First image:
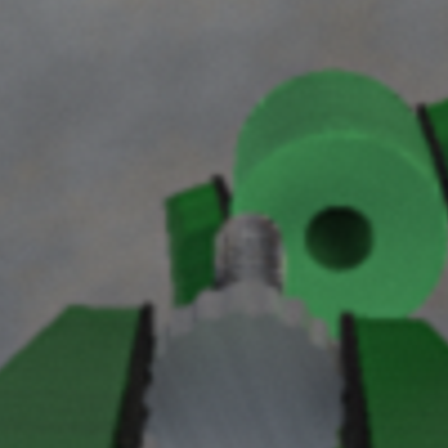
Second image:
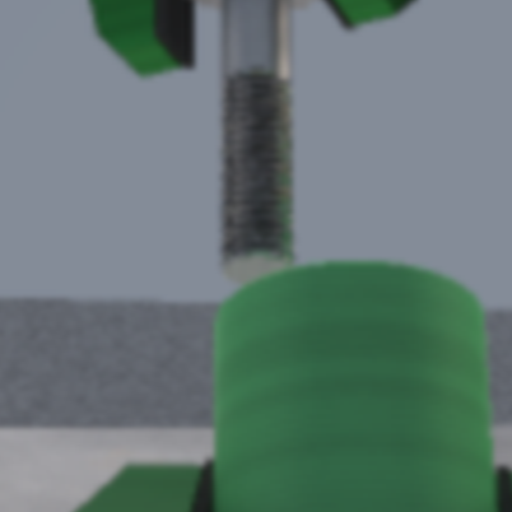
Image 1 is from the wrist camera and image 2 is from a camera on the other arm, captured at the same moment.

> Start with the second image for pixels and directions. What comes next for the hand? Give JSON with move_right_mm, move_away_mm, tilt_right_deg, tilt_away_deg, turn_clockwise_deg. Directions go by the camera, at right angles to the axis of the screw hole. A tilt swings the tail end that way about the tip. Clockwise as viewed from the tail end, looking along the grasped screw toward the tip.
{"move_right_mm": 7.0, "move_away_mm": -4.4, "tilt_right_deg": 0, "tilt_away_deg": 0, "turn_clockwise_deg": 0}
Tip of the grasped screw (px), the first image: (250, 242)
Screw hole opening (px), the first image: (339, 238)
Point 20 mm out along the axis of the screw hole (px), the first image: (348, 321)
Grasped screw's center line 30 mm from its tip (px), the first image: (245, 382)
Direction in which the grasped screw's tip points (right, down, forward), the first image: [0.04, -0.26, 0.97]
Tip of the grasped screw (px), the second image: (258, 272)
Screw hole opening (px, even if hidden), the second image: (349, 316)
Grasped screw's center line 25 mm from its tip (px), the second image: (256, 6)
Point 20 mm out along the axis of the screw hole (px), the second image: (342, 89)
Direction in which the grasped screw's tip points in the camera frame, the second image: [0.02, 0.89, -0.45]
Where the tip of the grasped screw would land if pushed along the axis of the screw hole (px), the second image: (258, 342)
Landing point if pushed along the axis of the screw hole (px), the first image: (251, 220)
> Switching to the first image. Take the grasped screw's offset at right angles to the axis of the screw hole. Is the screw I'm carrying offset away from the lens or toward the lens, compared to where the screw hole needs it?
It's offset toward the lens.
